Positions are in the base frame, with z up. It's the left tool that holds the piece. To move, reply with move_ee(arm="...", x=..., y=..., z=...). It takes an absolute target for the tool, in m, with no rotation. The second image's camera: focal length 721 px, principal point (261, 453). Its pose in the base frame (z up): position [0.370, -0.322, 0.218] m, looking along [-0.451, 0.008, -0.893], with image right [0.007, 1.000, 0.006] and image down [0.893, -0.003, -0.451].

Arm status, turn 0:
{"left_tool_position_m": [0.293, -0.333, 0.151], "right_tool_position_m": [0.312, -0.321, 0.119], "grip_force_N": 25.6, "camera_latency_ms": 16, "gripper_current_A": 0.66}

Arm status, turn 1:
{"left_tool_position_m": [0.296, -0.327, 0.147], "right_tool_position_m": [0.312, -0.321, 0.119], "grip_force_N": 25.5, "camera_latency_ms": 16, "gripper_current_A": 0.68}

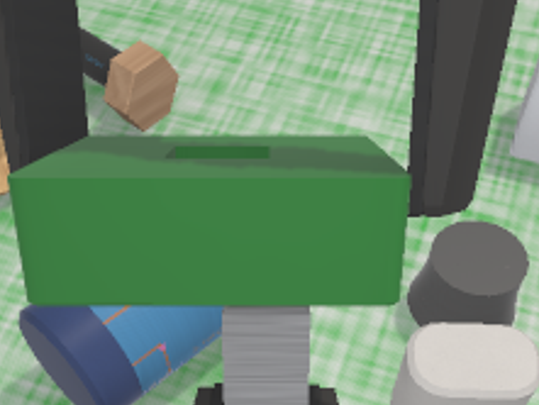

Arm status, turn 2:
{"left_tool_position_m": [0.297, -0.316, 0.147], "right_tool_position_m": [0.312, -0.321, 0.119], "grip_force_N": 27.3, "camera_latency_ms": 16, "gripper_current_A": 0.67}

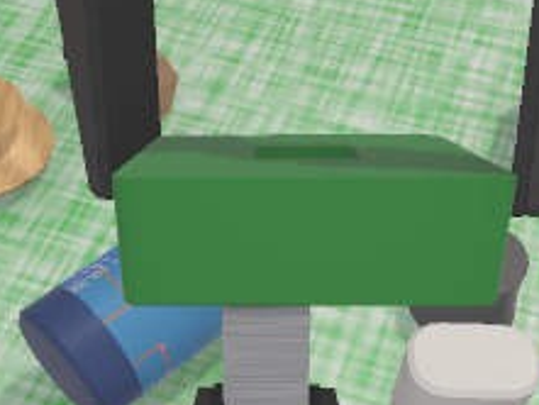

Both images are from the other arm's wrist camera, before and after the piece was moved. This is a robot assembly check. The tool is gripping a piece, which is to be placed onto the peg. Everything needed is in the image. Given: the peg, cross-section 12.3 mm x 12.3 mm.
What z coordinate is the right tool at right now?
0.119
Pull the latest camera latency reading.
16 ms
